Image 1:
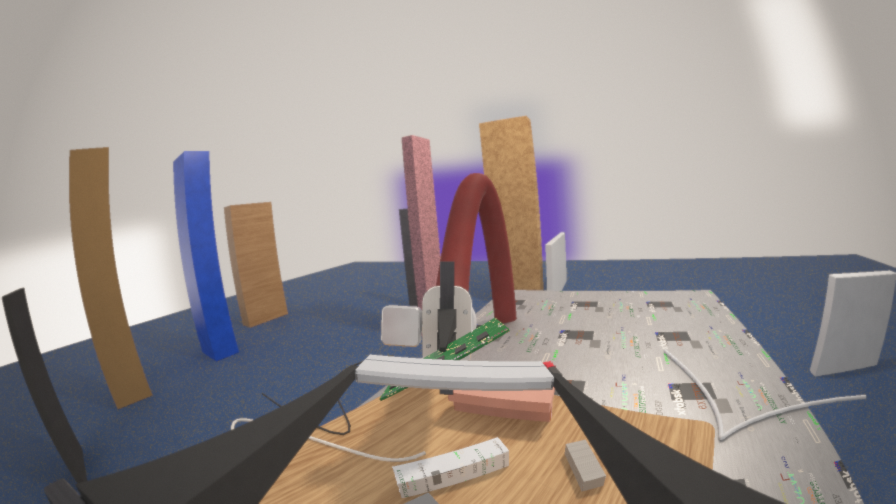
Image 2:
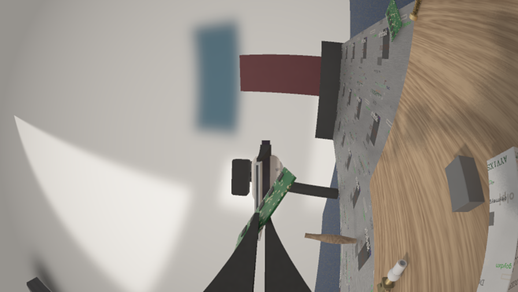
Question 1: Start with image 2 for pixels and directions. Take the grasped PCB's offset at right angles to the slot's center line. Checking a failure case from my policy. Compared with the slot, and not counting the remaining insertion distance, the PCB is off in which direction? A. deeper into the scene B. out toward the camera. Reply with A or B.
B
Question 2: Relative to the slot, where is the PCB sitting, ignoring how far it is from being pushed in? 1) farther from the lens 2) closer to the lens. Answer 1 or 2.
2
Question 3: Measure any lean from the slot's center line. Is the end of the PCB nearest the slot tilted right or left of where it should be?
left
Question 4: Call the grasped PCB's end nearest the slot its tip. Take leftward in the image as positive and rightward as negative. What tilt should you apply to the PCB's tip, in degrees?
-4°
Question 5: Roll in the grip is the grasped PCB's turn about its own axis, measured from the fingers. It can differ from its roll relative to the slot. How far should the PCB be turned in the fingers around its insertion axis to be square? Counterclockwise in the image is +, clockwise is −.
30°
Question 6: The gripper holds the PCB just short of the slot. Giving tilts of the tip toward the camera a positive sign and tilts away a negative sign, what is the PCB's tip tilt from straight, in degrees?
-2°
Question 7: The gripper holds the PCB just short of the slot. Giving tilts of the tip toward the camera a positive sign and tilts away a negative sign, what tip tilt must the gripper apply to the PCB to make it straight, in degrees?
+2°
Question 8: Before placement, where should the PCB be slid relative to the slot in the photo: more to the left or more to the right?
It should be slid more to the left.
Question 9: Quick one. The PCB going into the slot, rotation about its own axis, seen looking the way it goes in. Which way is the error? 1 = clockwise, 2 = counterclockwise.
1
